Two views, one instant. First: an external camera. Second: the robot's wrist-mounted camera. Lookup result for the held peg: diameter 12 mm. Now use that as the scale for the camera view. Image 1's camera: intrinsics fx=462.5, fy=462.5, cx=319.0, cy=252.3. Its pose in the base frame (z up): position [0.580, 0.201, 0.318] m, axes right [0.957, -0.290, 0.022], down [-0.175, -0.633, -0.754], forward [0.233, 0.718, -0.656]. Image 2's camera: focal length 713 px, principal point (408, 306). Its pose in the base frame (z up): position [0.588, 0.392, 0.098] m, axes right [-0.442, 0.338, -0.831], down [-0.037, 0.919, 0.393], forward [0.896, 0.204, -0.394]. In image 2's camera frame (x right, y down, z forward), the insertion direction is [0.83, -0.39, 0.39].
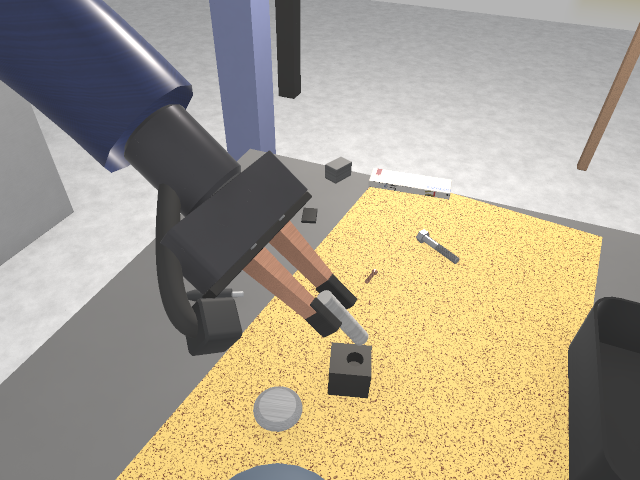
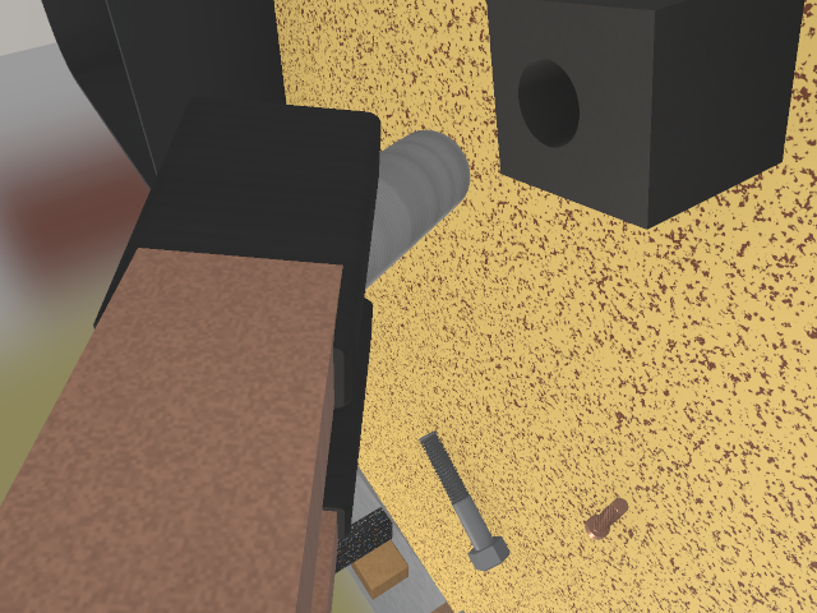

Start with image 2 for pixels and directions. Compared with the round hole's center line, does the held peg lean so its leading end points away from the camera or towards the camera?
Away

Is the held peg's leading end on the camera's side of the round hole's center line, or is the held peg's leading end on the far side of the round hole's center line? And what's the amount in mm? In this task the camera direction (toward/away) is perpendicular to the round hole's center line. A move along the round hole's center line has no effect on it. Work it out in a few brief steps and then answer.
Image 2: leading end at (430, 172), round hole at (547, 104)
Image 1: leading end at (361, 338), round hole at (355, 359)
Let g be the gap along the axis, d the offset away from image 2's camera, and s the offset downward in image 2
s ≈ 3.1 mm
In image 2 it looks 17.9 mm out along the axis: 0.78 g + 0.63 d - 0.01 s = 17.9
In image 1 it looks 2.5 mm across the axis (right is positive): 0.89 d - 0.46 s = 2.5
Solving: g = 19.4 mm, d = 4.4 mm
Answer: 4.4 mm to the far side
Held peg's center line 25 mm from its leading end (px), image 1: (344, 320)
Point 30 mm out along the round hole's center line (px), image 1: (358, 333)
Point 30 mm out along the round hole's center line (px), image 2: (370, 170)
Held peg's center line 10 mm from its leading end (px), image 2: (399, 196)
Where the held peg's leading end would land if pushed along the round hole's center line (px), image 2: (536, 131)
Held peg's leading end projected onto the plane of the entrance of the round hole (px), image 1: (359, 354)

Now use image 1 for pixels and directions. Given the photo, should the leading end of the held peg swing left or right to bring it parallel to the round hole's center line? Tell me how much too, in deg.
32 degrees left

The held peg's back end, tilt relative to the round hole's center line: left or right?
Left
